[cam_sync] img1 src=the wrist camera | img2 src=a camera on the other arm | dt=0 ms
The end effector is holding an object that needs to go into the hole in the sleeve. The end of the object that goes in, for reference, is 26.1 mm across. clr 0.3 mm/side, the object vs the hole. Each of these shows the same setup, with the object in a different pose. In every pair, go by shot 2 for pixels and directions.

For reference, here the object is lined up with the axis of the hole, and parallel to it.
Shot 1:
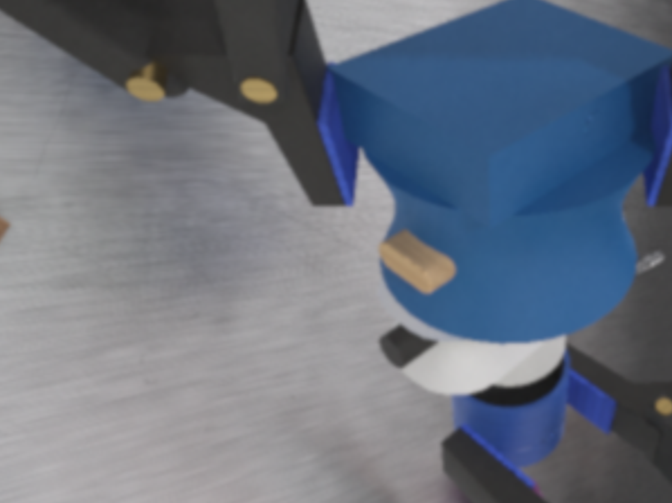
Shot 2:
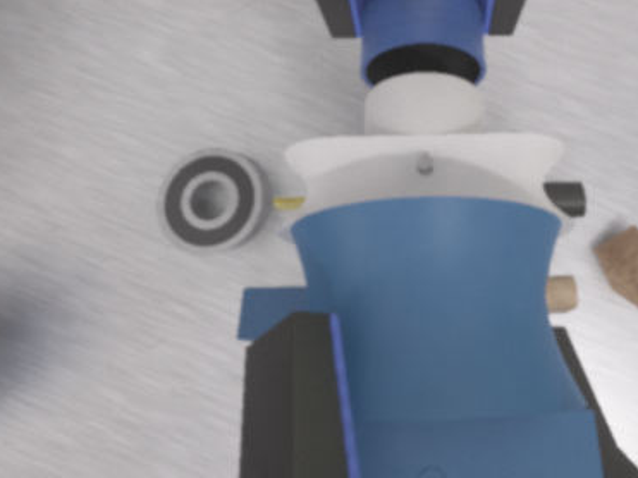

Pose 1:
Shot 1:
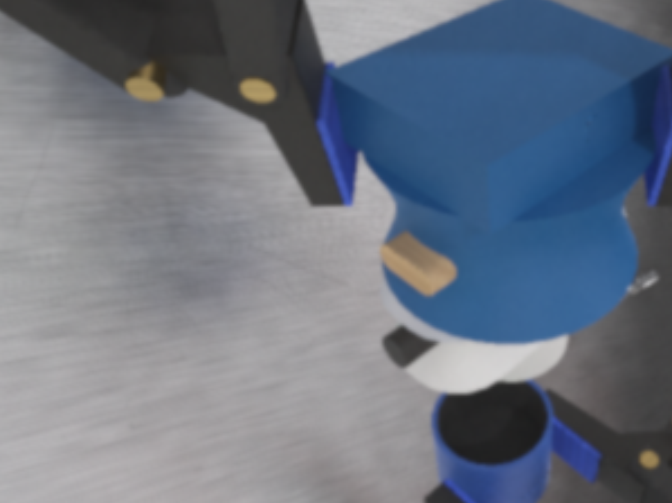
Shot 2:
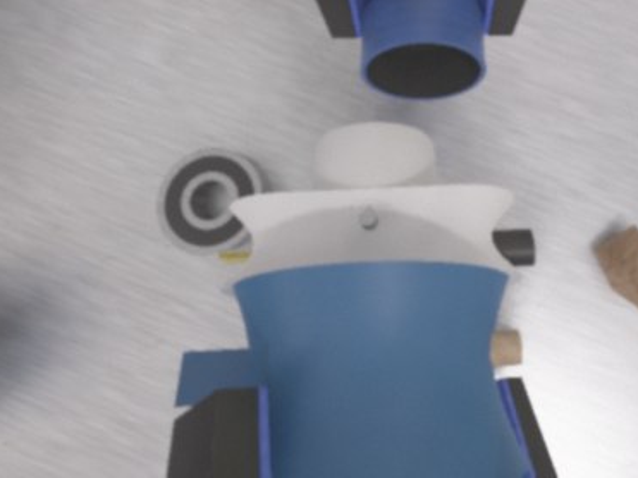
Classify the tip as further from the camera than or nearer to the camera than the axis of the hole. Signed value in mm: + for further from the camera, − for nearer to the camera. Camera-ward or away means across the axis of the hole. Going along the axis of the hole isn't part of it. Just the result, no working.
+4.6

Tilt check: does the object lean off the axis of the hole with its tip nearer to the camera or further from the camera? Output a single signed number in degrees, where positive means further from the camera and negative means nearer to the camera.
+1

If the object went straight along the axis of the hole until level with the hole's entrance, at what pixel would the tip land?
(377, 82)

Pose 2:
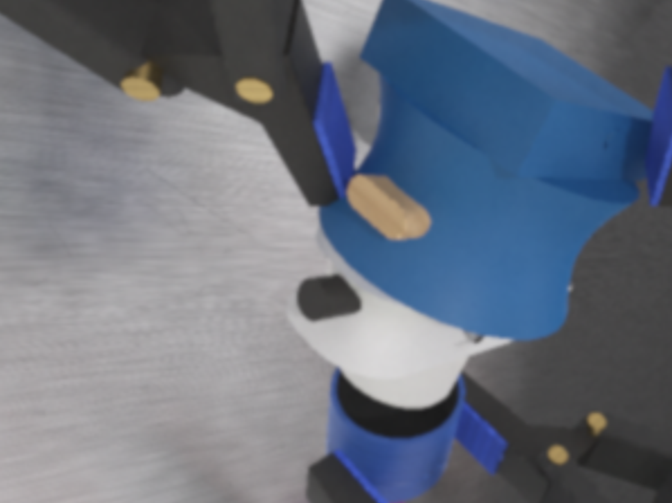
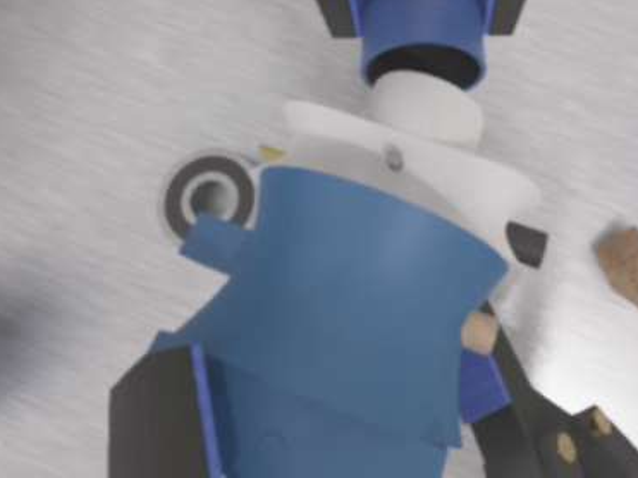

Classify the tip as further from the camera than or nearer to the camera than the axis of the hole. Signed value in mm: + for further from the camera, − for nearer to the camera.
+1.4

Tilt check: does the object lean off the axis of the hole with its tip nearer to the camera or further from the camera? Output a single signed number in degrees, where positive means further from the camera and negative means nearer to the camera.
+1

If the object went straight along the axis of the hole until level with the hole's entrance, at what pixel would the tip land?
(429, 76)

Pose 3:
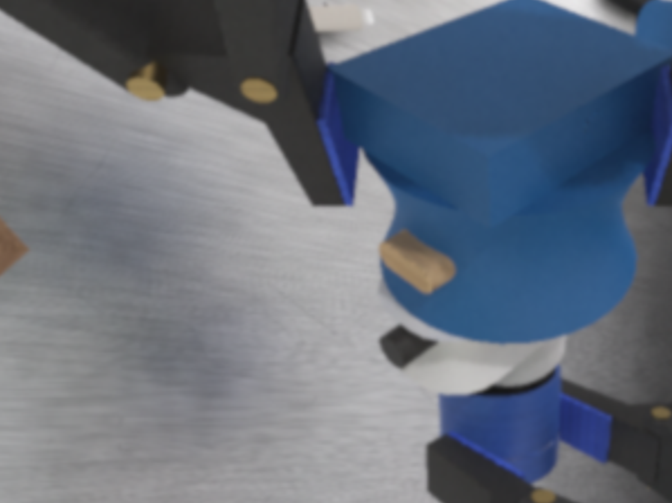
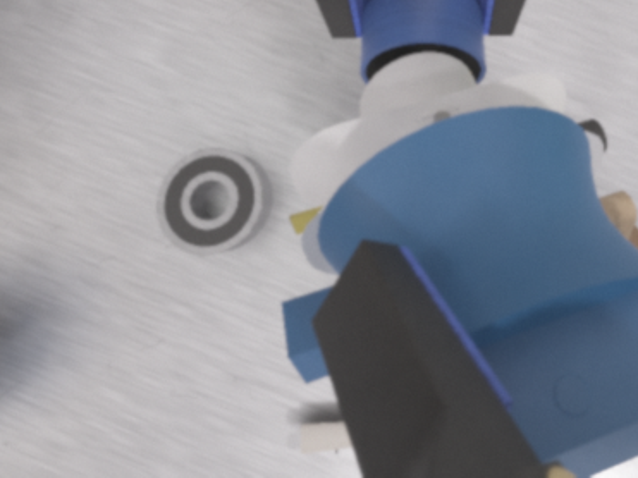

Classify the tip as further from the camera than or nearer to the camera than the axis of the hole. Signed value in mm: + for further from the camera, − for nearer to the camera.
-1.6

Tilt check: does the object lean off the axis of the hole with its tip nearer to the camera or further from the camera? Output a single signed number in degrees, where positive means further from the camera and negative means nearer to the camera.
+17

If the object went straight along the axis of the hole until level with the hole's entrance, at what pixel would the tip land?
(415, 70)
